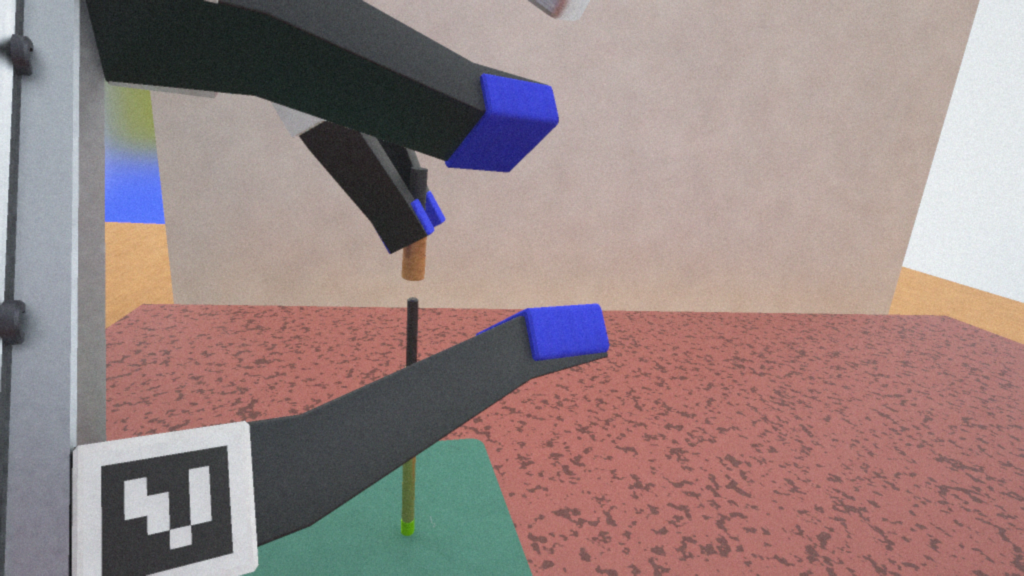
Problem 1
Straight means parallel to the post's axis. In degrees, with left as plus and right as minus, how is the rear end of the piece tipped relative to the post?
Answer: -2°

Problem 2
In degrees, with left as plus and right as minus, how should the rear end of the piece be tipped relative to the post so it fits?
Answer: +2°

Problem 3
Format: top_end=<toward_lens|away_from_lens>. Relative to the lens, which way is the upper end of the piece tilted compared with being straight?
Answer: top_end=toward_lens

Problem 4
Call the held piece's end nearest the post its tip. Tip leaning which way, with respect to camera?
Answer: Away from the camera.

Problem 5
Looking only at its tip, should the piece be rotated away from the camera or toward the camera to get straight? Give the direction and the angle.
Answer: Toward the camera, 4°
